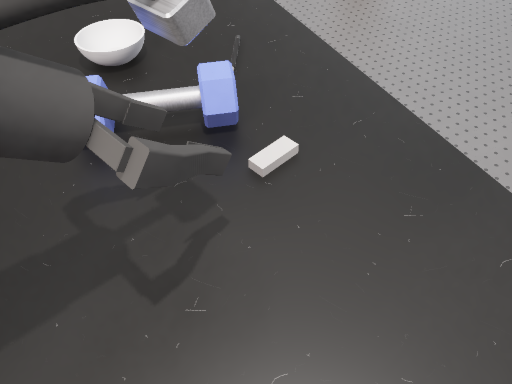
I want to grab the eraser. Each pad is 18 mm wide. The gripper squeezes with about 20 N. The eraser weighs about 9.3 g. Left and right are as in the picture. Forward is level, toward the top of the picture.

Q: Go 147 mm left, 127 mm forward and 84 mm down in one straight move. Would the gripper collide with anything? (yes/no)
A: yes
